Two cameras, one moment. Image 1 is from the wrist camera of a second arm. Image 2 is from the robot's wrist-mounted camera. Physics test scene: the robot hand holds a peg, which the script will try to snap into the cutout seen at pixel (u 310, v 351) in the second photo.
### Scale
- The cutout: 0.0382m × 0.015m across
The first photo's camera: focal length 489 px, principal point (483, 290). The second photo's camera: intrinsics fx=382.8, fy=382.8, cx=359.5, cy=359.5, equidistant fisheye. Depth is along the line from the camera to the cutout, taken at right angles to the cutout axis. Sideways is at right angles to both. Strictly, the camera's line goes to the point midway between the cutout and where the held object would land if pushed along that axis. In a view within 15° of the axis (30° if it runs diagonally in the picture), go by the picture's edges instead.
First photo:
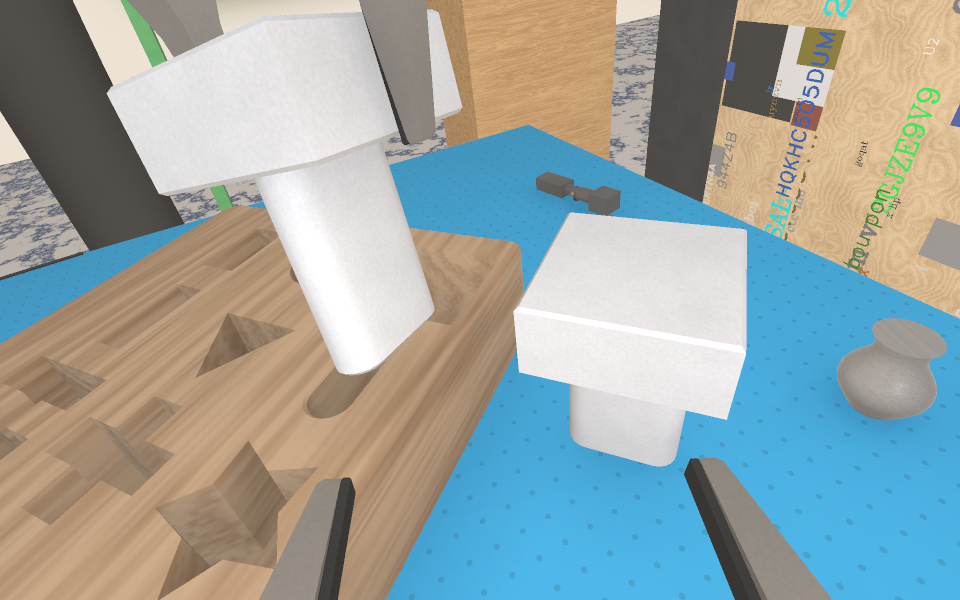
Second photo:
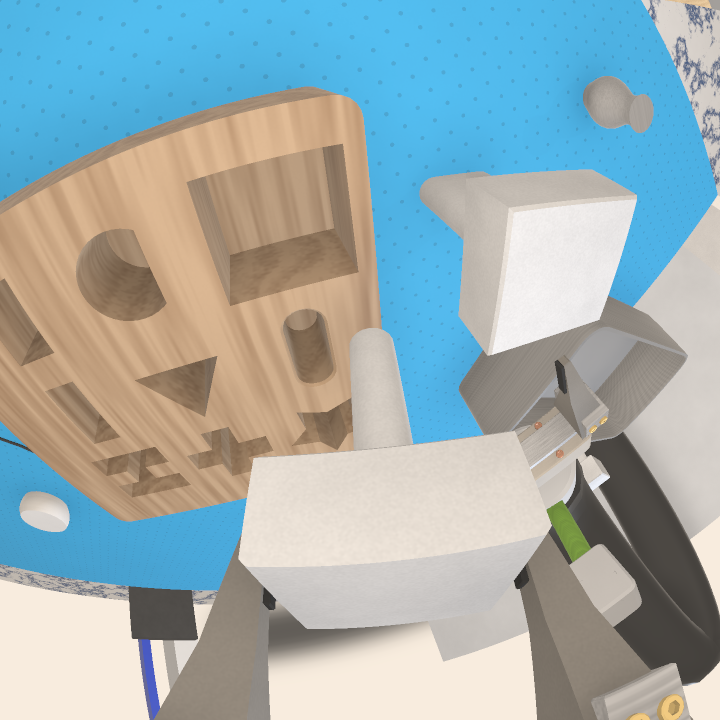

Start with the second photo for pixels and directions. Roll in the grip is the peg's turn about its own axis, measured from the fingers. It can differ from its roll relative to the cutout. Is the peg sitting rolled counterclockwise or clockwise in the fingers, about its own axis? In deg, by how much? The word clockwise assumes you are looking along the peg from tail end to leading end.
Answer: Counterclockwise, 4 degrees
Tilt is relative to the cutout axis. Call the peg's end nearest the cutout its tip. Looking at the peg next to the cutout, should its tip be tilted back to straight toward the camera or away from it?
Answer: Its tip should be tilted back toward the camera.
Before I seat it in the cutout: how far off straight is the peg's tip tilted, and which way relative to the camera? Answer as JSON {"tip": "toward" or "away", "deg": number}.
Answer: {"tip": "away", "deg": 9}
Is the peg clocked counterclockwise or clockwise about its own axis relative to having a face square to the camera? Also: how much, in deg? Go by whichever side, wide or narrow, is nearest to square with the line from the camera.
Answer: Clockwise, 1 degree
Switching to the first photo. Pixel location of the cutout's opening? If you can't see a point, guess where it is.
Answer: (352, 369)
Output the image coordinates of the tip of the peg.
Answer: (390, 338)
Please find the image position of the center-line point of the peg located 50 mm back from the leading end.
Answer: (326, 166)
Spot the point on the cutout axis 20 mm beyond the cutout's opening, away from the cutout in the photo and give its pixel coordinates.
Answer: (335, 322)
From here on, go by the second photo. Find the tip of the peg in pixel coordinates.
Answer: (373, 371)
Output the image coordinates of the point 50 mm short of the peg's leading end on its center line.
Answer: (388, 498)
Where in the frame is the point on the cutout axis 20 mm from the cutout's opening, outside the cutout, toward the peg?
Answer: (321, 390)
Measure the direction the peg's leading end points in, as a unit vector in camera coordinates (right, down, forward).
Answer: [-0.05, -0.61, 0.79]
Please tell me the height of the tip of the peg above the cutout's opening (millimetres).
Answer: 18.4 mm
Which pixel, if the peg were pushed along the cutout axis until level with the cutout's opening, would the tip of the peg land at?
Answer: (359, 337)
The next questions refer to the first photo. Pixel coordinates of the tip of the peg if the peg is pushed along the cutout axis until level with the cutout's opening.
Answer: (403, 382)
